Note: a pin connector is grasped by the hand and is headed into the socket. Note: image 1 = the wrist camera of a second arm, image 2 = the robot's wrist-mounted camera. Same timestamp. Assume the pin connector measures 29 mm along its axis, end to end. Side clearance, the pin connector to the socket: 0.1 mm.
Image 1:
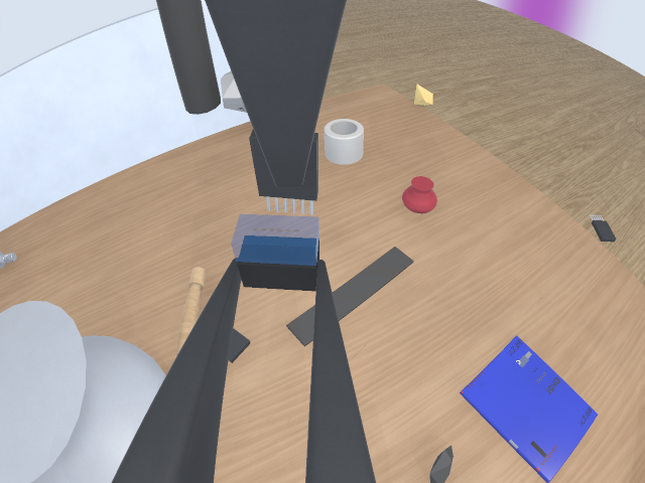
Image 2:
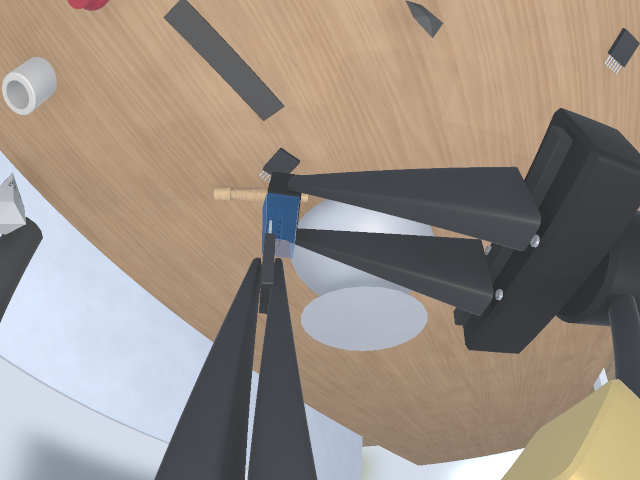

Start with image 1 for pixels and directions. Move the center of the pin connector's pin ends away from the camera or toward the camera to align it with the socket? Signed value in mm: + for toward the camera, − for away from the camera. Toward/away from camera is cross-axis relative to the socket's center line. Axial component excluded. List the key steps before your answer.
Image 1: tip at [290, 211], socket at [275, 229]
Image 2: tip at [269, 234], socket at [278, 234]
Let g be the gap along the axis, d the offset away from image 1's camera, and s the offset to the right in image 1
s ≈ 5.0 mm
In image 1 it looks 4.7 mm out along the axis: 0.7 g + 0.72 d - 0.02 s = 4.7
In image 2 it looks -3.3 mm across the axis (right is positive): -0.95 d - 0.31 s = -3.3
Solving: g = 5.0 mm, d = 1.8 mm
Answer: 1.8
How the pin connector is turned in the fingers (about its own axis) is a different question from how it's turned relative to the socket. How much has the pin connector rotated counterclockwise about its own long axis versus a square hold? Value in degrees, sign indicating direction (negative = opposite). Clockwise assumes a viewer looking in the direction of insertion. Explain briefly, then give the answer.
Across its tip, its midline runs from [268, 209] to [312, 213]
Square in the fingers, that would run from [267, 212] to [313, 210]
So it's rolled about 10° clockwise
Answer: -10
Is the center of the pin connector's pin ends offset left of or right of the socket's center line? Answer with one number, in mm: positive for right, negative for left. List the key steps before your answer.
Tip at [290, 211], socket at [275, 229]
Gap along the axis ≈ 5.1 mm
Pushed straight in, it lands at [291, 223]
Its miss has a component of 16.4 px right
Scale that way ≈ 3.29 px/mm
Offset = 16.4 / 3.29 = 5.0 mm
Answer: 5.0
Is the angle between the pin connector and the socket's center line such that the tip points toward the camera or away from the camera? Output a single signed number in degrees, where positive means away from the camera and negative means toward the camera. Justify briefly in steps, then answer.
Tip at [290, 211]
10 mm back along its center line: [288, 188]
If it were straight, that would be at [288, 185]
The difference has a component of 2.7 px toward the camera
At about 2.3 px/mm, that's 2.7 / 2.3 = 1.2 mm
Its tail end leans asin(1.2 / 10) = 7° that way, so its tip points away from the camera
Answer: 7
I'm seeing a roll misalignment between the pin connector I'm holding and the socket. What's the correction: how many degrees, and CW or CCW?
3° CCW
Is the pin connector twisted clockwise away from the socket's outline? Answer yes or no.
Yes
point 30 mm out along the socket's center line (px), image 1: [264, 146]
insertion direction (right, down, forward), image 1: [0.00, 0.67, 0.75]
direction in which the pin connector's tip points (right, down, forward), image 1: [-0.01, 0.57, 0.82]
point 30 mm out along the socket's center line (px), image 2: [265, 298]
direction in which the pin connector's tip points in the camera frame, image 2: [-0.06, -0.70, 0.71]
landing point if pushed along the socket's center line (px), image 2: [271, 225]
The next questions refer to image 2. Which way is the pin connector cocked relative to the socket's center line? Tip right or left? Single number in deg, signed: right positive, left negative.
-6
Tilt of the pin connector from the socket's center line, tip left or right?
left
